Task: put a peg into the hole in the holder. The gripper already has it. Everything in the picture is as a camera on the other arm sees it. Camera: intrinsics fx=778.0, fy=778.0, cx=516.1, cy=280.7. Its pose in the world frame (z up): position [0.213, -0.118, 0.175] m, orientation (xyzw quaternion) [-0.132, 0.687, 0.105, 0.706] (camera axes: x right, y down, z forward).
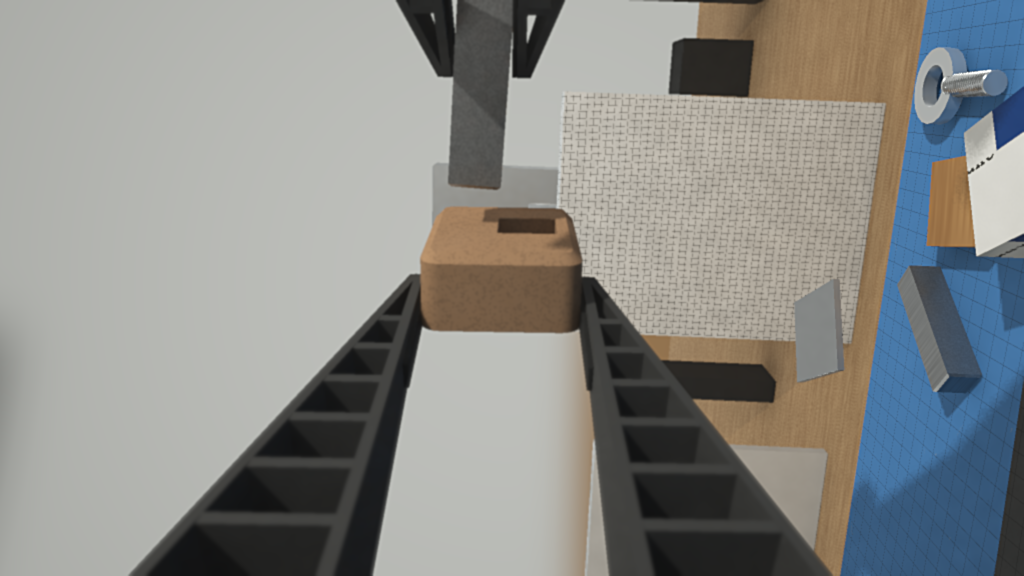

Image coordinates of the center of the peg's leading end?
(475, 183)
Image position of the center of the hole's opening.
(527, 225)
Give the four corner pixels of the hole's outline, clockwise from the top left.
(499, 217), (555, 218), (557, 233), (497, 232)
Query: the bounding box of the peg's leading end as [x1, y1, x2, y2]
[451, 177, 498, 190]
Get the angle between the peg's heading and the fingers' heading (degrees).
47.5°
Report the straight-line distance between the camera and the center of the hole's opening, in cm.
20.4 cm
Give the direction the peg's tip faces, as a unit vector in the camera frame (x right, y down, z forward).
[-0.08, 0.94, 0.33]
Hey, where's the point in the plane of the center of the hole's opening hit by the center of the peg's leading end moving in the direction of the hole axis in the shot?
(475, 221)
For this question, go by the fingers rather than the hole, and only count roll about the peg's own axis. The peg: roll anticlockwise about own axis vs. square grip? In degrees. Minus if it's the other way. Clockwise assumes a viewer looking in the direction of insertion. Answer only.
0.0
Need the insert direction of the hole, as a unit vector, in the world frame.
[0.00, 1.00, -0.02]
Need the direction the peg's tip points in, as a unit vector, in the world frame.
[0.00, 1.00, 0.05]
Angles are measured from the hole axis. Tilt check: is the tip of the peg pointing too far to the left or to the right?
left
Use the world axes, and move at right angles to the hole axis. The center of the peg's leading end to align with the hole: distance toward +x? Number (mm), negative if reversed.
-2.5
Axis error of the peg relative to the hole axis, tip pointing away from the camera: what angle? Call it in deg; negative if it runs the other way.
+0.1
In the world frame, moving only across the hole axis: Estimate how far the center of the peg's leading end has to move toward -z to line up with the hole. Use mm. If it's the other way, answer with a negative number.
+13.9
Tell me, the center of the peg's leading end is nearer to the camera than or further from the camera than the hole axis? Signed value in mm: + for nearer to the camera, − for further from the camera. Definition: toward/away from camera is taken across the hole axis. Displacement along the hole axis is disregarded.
-3.2
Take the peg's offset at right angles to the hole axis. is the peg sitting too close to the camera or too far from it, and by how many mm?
too far from the camera, 3.2 mm
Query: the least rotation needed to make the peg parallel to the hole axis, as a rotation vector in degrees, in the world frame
[-4, 0, 0]
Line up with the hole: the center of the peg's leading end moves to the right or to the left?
right
